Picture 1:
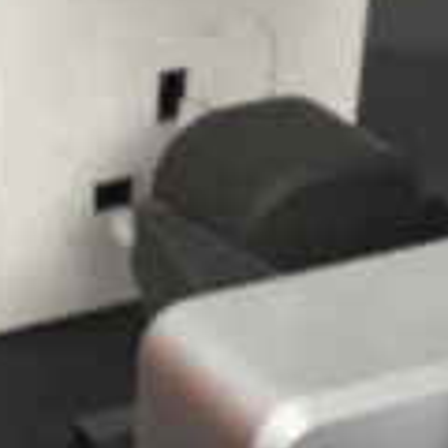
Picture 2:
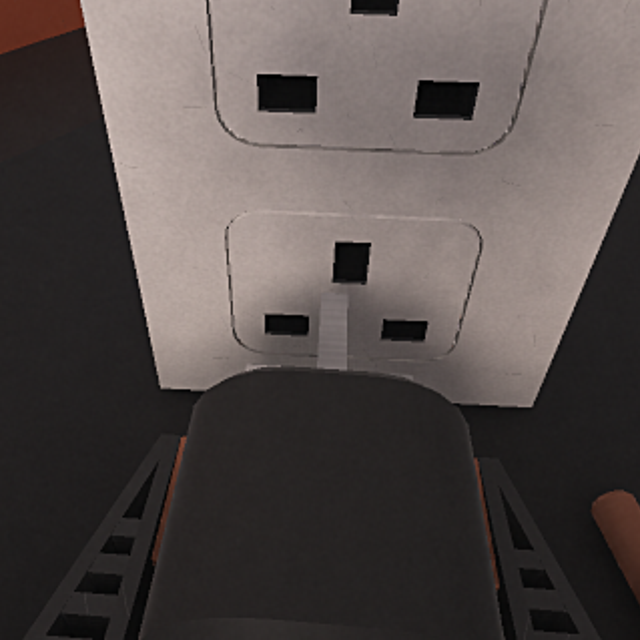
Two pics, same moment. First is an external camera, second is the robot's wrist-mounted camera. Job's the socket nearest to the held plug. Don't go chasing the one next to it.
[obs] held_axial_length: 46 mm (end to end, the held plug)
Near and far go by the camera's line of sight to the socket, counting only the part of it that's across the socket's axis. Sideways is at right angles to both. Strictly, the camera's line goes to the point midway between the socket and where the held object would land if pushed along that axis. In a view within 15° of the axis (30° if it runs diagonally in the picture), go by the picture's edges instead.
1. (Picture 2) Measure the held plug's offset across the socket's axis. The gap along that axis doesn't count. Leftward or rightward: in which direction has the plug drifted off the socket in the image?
Leftward
